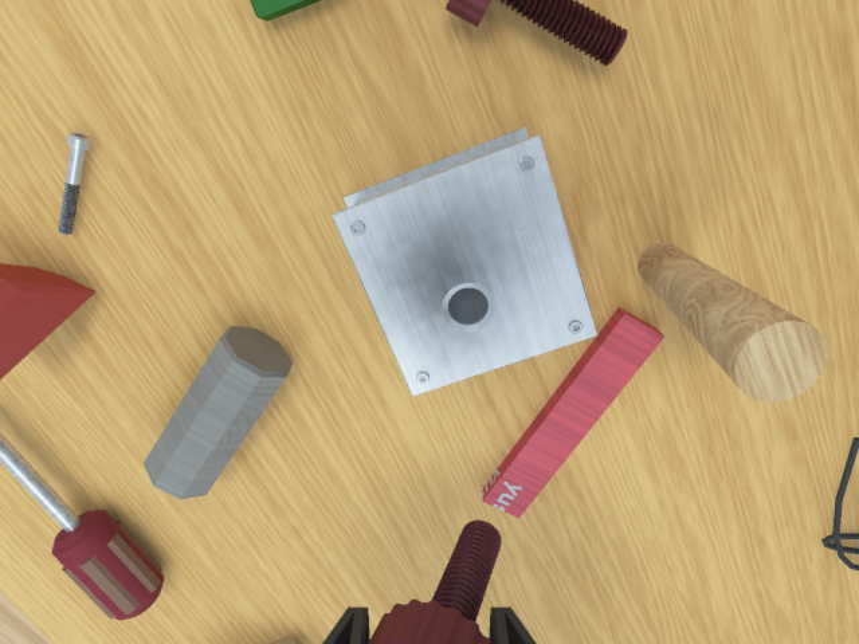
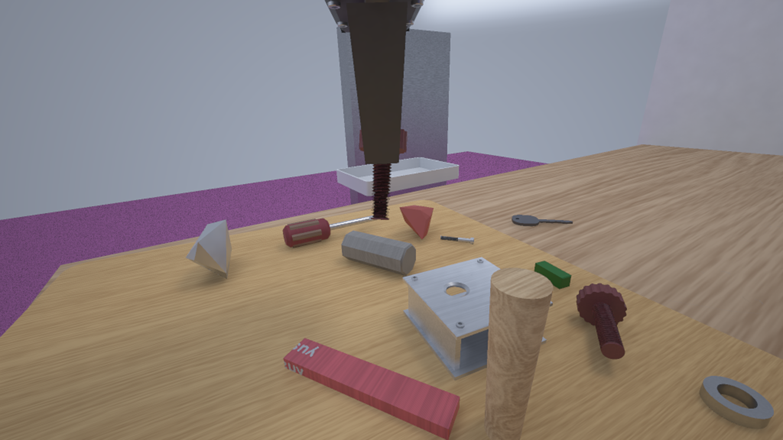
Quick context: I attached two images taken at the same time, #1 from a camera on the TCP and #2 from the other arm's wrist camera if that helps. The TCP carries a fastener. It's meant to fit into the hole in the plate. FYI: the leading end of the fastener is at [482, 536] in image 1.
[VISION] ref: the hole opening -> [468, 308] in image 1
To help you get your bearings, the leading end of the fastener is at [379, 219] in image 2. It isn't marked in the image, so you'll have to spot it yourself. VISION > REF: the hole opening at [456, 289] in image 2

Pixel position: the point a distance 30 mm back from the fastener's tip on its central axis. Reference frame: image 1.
[444, 633]
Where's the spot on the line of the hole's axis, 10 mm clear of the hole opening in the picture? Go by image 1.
[470, 322]
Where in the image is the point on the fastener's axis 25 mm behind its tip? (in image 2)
[382, 170]
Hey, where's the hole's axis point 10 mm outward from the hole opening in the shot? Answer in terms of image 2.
[456, 273]
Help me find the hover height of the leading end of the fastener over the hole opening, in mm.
44.8 mm
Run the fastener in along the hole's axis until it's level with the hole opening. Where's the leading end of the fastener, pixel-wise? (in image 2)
[383, 294]
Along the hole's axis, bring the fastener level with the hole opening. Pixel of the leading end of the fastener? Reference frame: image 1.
[470, 431]
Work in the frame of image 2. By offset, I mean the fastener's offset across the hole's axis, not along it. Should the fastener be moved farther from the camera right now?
Yes
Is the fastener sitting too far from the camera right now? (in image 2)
No
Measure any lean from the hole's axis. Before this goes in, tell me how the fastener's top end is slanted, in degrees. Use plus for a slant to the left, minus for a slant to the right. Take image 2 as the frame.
-3°
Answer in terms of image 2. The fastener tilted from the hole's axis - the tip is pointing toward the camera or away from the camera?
toward
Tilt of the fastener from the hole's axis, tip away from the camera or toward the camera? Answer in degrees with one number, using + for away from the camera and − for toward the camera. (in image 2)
-19
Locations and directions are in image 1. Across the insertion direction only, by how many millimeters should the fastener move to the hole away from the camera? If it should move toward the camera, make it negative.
-41.0 mm
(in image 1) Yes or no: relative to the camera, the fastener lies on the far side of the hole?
Yes
